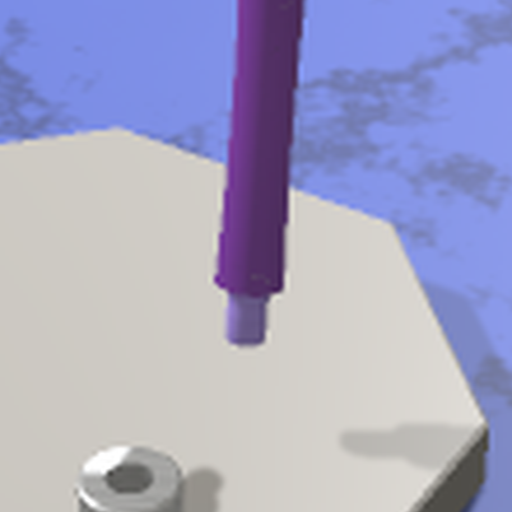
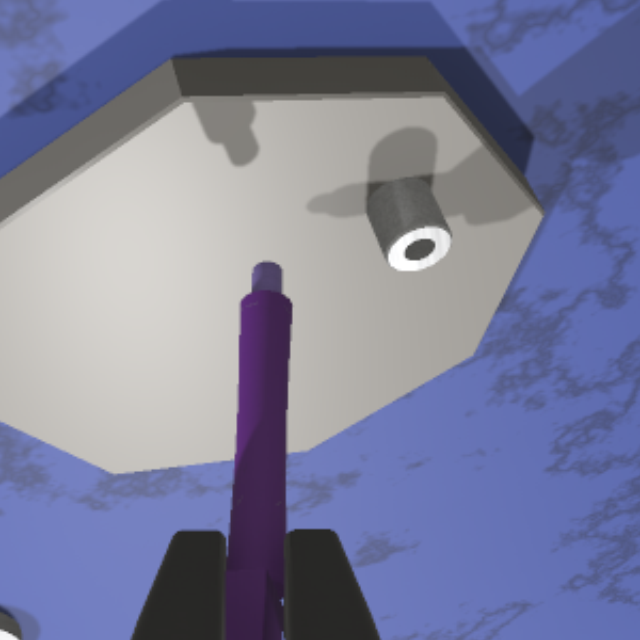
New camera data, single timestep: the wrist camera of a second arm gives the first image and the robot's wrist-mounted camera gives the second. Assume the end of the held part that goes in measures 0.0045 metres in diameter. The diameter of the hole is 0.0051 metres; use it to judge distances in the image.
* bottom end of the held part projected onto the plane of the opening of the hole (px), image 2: [265, 263]
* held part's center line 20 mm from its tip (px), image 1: [259, 162]
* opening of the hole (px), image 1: [129, 478]

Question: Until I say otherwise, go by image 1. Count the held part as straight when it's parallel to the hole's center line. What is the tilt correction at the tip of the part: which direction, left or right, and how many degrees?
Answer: Right, 6°

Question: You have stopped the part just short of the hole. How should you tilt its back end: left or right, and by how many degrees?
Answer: Left, 6°

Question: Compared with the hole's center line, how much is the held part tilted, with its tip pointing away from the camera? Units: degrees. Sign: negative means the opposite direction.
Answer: -15

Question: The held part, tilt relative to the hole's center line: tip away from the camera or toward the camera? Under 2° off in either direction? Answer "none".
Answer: toward
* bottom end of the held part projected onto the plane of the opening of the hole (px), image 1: [245, 348]

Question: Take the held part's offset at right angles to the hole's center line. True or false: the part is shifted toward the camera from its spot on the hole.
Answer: False

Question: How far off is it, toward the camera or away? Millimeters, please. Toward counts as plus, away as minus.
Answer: -21 mm
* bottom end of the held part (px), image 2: [267, 270]
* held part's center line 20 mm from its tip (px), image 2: [263, 388]
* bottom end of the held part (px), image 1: [245, 339]
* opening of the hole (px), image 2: [419, 249]
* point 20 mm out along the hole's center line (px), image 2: [466, 355]
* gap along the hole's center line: 0.1 cm
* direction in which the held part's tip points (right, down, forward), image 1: [-0.11, 0.85, 0.51]
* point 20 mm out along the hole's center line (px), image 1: [120, 323]
